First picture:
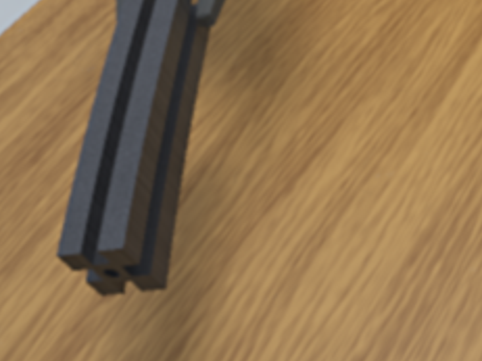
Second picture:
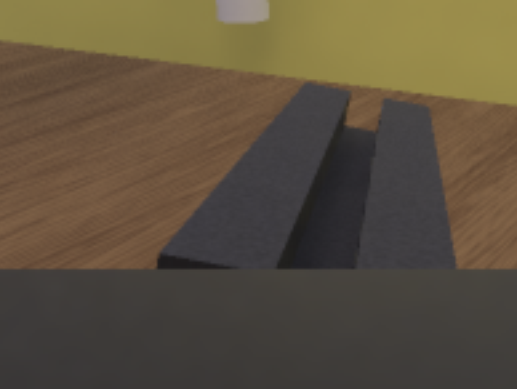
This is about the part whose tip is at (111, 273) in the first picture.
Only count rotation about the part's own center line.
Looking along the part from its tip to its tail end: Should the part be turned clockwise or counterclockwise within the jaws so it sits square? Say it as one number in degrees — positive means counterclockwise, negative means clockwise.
-11.3

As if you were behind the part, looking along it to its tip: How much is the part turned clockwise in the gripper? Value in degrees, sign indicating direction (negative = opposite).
11.3

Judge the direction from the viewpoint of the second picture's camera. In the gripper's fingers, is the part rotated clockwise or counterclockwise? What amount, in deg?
Clockwise, 11.3°

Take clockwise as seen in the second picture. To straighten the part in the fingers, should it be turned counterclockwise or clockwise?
Counterclockwise
